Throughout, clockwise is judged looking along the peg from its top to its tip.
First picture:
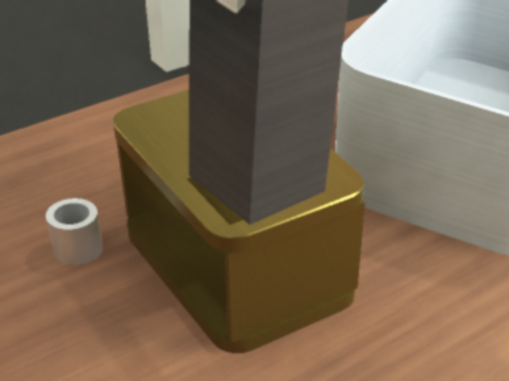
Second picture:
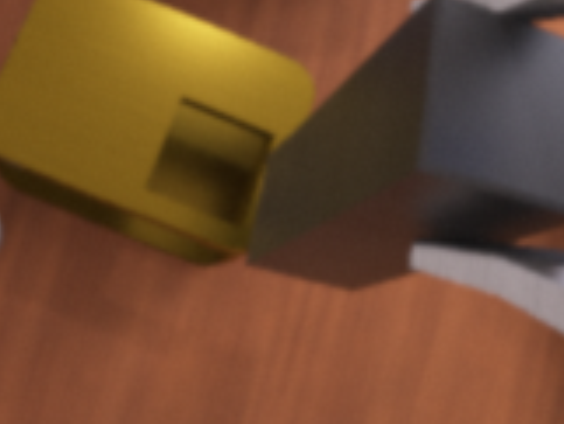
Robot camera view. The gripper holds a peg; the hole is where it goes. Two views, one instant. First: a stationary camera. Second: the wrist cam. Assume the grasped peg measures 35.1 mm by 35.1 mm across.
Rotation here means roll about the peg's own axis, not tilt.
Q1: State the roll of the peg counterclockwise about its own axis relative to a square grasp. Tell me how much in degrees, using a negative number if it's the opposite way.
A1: -16
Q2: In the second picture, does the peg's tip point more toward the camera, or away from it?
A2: away
